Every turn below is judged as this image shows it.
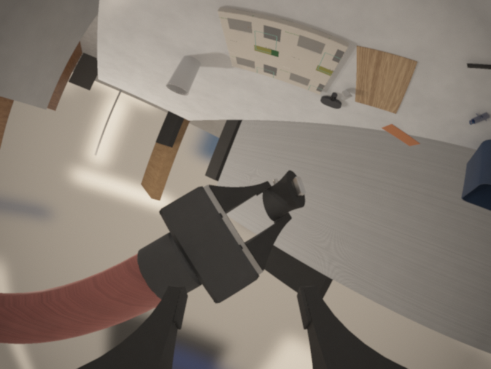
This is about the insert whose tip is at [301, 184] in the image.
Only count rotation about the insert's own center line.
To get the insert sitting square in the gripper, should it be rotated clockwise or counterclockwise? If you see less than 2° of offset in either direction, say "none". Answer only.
Counterclockwise
